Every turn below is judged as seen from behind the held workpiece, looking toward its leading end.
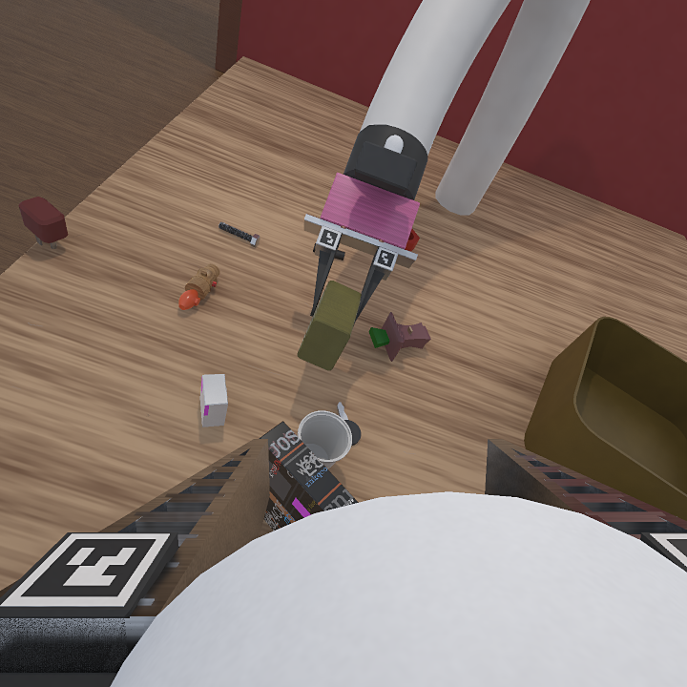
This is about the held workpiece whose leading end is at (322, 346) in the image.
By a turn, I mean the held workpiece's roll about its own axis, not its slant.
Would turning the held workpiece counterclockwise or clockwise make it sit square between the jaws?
Clockwise

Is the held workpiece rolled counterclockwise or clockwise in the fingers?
Counterclockwise
